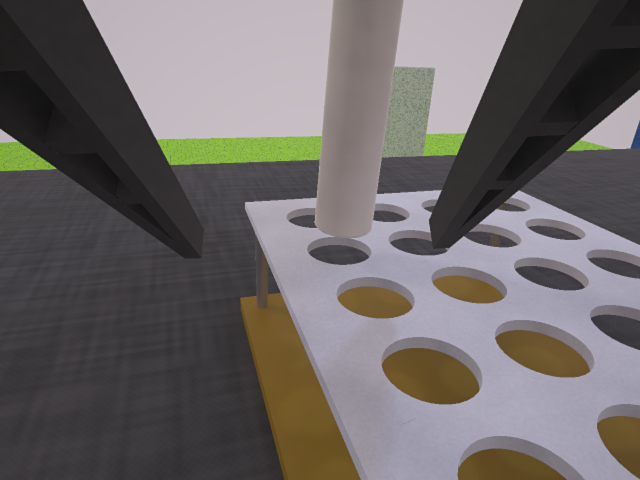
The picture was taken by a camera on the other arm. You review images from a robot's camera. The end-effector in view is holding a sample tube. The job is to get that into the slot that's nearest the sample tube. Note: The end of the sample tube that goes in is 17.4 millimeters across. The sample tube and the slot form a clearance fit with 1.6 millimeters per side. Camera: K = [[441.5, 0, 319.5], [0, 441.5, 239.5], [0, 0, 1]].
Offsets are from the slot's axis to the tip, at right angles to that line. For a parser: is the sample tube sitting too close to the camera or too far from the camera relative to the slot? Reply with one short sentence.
It is too close to the camera.
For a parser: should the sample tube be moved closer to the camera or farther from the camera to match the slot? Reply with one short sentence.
It should be moved farther from the camera.
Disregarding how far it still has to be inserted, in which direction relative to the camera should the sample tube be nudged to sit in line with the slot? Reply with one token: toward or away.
away
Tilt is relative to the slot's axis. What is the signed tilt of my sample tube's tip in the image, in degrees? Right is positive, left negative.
-2°
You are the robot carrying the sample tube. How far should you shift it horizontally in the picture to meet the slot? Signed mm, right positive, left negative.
-0.7 mm
